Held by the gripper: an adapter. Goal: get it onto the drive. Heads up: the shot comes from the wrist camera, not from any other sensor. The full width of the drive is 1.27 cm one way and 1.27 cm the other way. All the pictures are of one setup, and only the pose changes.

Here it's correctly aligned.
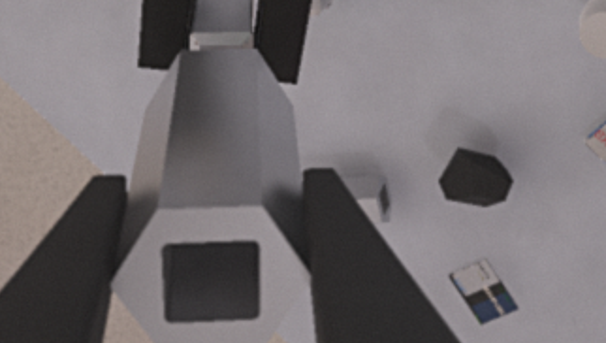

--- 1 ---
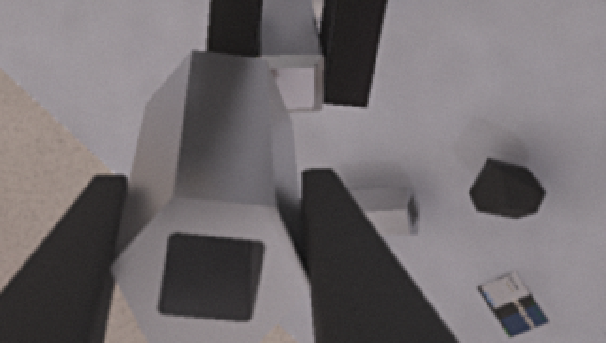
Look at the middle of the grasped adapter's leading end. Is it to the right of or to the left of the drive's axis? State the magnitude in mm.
left, 13.7 mm

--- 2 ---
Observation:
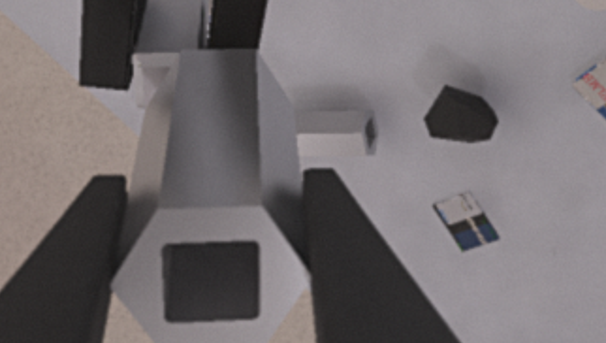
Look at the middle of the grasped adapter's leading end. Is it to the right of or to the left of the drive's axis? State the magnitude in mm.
right, 10.2 mm

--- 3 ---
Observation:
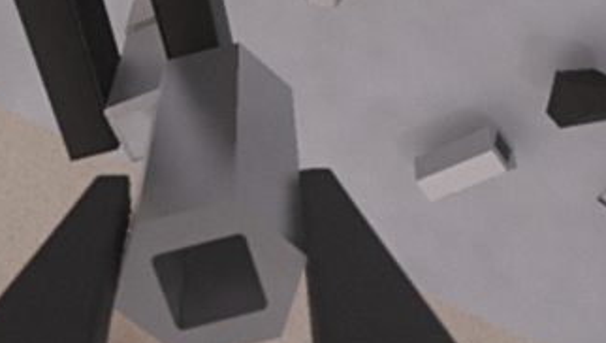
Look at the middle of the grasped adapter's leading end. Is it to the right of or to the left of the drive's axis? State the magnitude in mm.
right, 13.0 mm

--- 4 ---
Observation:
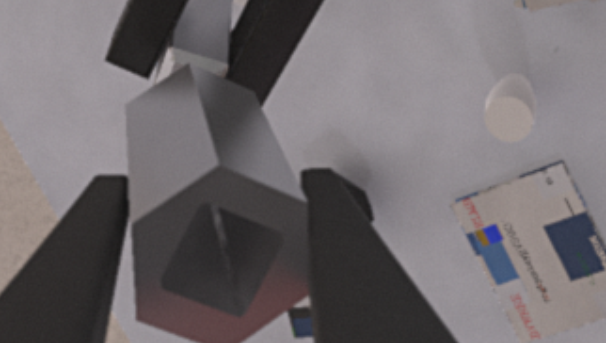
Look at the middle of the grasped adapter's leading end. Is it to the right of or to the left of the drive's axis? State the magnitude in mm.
right, 1.8 mm

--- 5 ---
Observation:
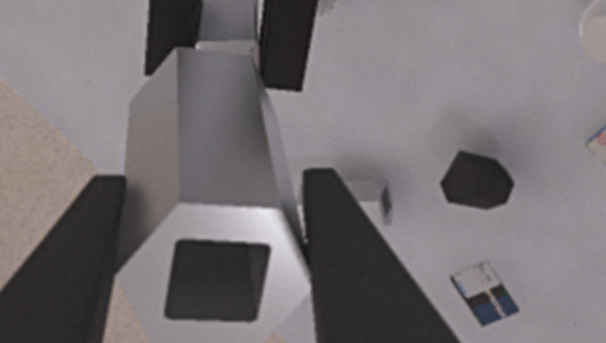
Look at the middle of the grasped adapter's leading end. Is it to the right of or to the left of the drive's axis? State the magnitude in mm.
left, 4.1 mm

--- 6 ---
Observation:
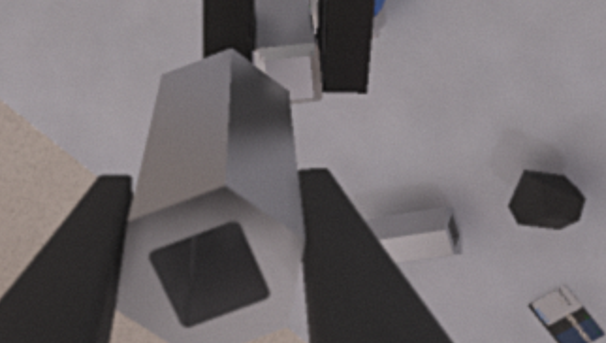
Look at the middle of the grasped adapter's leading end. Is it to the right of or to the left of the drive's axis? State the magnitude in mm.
left, 13.2 mm

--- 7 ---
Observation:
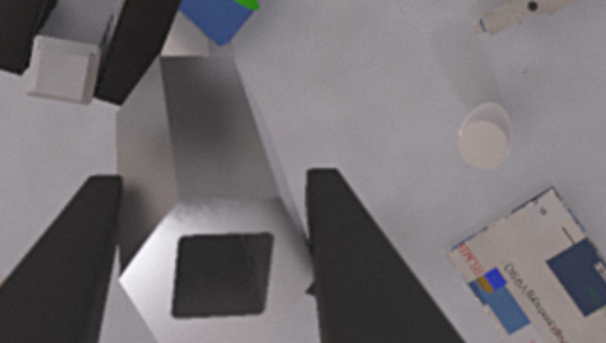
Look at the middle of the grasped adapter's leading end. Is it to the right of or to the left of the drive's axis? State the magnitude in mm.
right, 25.1 mm
